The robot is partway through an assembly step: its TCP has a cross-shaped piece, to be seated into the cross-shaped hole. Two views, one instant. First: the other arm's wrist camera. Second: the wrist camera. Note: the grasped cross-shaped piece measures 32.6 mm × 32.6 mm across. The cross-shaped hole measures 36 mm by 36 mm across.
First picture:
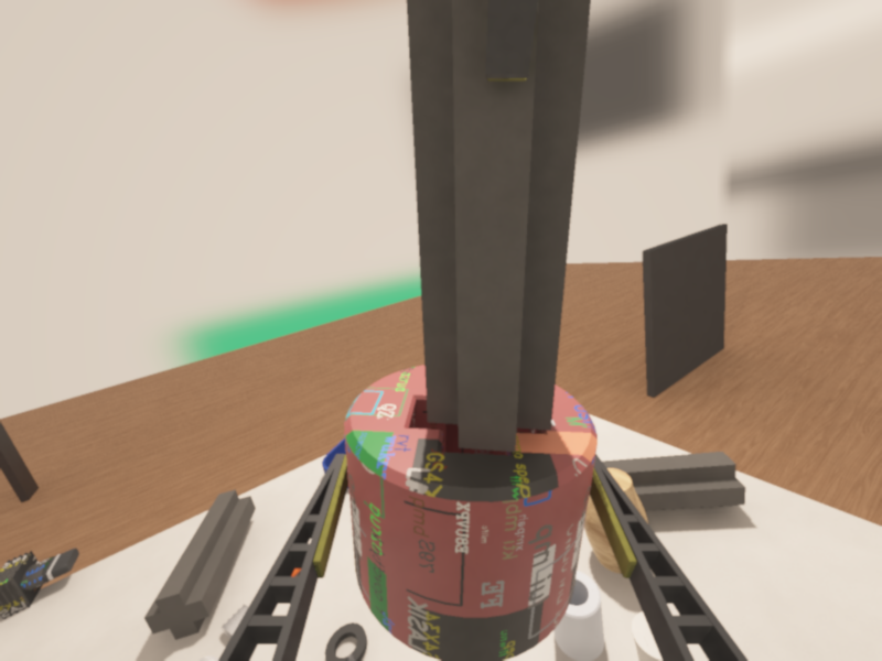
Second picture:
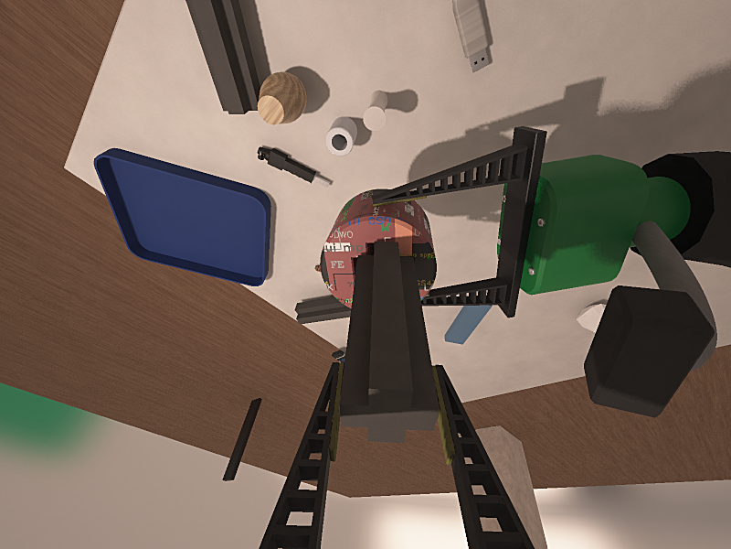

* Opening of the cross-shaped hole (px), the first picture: [474, 412]
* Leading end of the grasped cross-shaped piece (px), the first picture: [488, 411]
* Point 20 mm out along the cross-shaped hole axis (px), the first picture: [476, 347]
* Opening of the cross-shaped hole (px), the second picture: [383, 270]
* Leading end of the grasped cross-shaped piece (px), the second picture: [385, 265]
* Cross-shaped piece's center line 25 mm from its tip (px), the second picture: [385, 291]
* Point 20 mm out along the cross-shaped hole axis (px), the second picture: [380, 289]
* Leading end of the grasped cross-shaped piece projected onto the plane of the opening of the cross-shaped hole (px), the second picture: [385, 264]
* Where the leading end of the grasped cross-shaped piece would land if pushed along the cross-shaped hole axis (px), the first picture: [488, 415]
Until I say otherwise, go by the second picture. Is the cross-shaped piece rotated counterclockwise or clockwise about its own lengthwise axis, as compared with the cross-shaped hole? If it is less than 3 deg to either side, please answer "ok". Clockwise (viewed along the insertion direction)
Clockwise
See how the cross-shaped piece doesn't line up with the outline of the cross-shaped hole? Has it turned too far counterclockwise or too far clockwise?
clockwise
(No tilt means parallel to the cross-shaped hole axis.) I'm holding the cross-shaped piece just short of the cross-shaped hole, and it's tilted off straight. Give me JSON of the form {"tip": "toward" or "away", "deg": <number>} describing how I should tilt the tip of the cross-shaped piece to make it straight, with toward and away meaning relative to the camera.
{"tip": "away", "deg": 1.7}
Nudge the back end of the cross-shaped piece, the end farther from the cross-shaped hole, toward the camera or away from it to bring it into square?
Toward the camera
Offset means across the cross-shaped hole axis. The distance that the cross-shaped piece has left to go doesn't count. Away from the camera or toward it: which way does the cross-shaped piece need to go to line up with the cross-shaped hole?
away
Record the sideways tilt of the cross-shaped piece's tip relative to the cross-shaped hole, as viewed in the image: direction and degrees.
Left, 3.7°
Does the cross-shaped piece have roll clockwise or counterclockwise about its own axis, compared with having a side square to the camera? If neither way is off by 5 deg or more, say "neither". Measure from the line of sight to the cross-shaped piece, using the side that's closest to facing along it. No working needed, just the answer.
neither
